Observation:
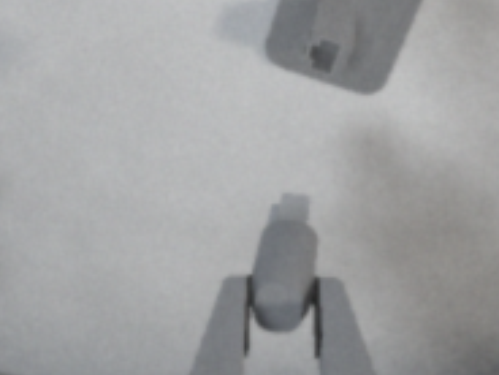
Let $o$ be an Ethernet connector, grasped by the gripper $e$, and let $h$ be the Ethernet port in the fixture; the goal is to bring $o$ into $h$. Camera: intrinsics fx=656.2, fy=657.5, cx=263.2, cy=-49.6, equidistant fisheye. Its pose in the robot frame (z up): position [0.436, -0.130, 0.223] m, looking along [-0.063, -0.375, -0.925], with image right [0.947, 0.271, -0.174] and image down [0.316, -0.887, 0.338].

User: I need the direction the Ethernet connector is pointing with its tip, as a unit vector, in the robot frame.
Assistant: [0.01, -0.17, -0.98]
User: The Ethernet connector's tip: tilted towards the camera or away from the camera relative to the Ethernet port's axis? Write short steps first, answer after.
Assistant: If it were straight, the Ethernet connector would be seen about 43° from end-on
It's seen about 33° from end-on
Its tail end leans 43 - 33 = 10° towards the camera, so its tip points away from the camera
So: away
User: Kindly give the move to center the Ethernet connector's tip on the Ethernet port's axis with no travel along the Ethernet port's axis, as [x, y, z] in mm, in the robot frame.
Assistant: [0.1, 0.0, 0.0]
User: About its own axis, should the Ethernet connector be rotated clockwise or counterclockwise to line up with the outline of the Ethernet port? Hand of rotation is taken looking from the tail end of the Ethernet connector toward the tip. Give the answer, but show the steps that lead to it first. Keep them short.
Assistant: Across its tip, its midline runs from [275, 212] to [313, 216]
Matched to the Ethernet port, that would run from [276, 208] to [312, 219]
So it's rolled about 14° counterclockwise
So: clockwise
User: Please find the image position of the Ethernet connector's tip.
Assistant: [294, 214]
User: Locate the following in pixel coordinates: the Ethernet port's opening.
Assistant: [326, 56]
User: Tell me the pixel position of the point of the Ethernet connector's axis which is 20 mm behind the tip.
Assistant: [286, 265]
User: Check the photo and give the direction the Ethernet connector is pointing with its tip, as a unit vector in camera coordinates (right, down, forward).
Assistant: [0.13, -0.18, 0.98]
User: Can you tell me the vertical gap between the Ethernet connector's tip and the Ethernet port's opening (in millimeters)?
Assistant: 76.9
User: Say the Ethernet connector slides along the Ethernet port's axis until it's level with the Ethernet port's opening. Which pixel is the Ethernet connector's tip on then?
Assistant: [325, 56]
